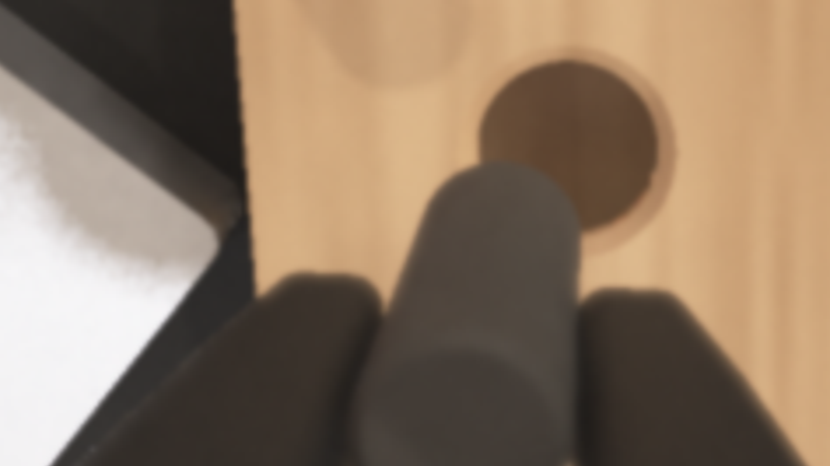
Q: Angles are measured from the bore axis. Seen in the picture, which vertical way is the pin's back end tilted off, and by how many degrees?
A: Up, 2°
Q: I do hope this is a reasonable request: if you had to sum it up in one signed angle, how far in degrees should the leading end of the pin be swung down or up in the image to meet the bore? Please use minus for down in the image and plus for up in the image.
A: +2°
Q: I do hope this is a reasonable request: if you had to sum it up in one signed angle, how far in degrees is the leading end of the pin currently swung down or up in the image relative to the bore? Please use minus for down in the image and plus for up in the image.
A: -2°
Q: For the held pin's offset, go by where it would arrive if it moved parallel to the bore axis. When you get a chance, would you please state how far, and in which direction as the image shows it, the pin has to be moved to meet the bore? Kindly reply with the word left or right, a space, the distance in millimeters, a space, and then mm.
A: right 4.6 mm
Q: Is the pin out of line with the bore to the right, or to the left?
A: left
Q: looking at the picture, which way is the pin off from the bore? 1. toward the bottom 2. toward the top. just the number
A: 1
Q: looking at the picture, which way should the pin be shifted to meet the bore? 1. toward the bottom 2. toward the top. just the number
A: 2
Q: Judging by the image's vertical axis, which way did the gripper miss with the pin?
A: Down
